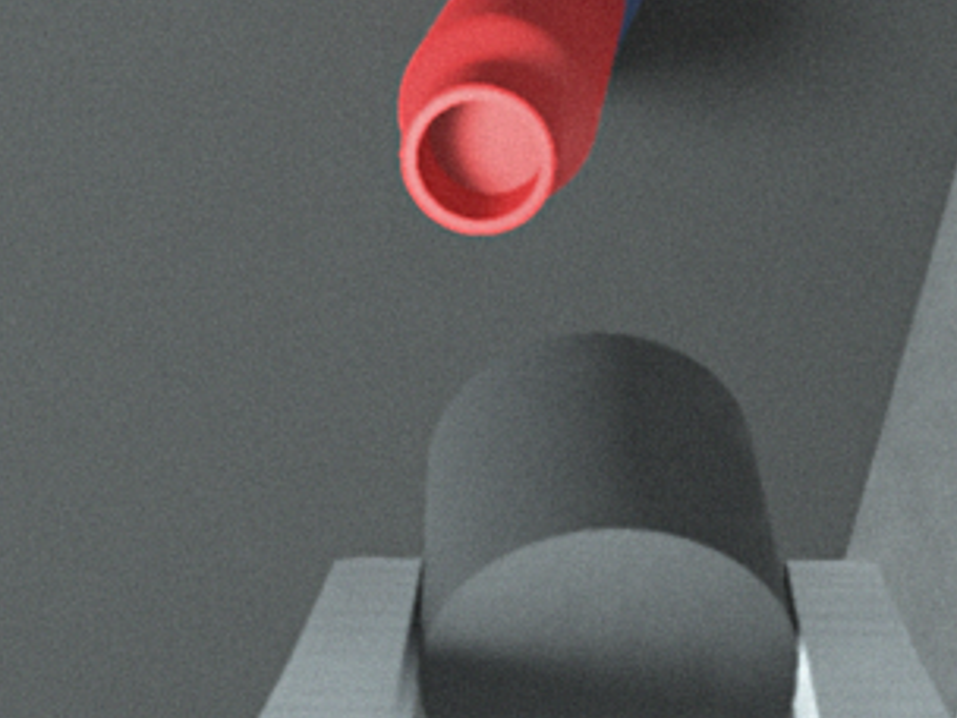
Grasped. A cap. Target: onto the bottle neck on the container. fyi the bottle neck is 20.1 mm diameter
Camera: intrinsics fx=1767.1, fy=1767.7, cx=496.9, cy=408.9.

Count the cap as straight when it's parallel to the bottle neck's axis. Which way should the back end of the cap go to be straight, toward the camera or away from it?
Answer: Toward the camera, by 6°.
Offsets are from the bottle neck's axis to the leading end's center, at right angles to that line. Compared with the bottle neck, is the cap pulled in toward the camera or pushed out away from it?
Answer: Pulled in
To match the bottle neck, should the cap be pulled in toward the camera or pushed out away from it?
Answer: Pushed out
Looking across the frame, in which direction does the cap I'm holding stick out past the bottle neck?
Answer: To the right.
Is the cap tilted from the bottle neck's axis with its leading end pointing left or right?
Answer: Left
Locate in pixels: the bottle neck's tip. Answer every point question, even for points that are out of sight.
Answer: [477, 161]
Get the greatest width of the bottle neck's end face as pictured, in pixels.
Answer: 148 px
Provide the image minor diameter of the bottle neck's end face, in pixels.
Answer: 140 px
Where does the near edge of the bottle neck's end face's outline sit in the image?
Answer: [496, 92]
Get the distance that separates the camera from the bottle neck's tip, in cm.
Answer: 23.2 cm
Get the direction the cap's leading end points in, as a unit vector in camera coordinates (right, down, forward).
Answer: [-0.01, -0.55, 0.83]
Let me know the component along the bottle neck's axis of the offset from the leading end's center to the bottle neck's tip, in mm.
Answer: 89.4 mm
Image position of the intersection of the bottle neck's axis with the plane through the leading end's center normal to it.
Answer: [342, 486]
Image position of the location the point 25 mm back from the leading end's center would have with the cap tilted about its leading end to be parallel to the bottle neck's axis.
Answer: [565, 635]
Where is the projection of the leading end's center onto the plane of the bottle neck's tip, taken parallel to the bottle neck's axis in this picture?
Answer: [640, 146]
